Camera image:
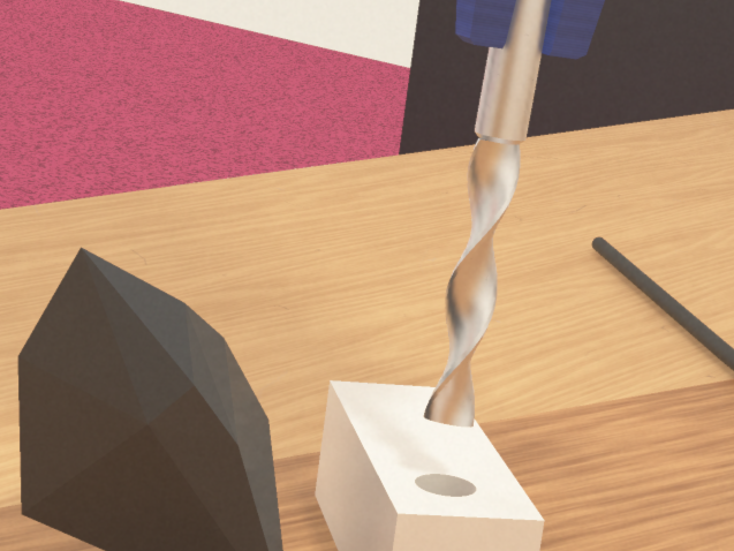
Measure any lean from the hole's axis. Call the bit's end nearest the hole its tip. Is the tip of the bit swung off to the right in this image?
No.
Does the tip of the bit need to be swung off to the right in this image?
Yes.
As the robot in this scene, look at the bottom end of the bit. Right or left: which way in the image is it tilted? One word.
left
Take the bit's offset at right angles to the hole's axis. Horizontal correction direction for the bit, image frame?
right
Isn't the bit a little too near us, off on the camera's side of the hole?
No
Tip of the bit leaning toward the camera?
Yes
